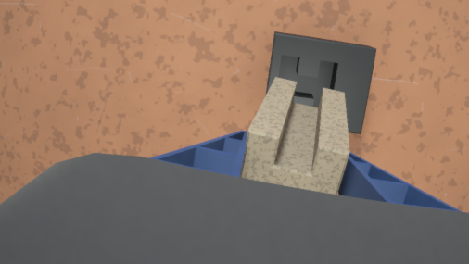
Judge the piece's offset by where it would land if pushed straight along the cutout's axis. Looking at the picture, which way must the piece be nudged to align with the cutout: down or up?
Up
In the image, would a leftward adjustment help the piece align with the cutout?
No
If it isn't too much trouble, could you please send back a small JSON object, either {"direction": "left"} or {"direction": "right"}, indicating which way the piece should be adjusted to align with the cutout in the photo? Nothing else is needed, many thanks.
{"direction": "right"}
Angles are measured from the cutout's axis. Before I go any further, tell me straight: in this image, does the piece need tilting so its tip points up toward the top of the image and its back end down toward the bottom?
No
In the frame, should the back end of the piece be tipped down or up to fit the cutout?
up
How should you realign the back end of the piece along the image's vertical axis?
Tilt it up
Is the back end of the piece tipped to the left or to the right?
left
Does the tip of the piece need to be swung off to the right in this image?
No.
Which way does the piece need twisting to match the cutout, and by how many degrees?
Counterclockwise, 3°
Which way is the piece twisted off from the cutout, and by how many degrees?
Clockwise, 3°
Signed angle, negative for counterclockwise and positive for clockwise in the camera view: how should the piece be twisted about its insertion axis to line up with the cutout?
-3°
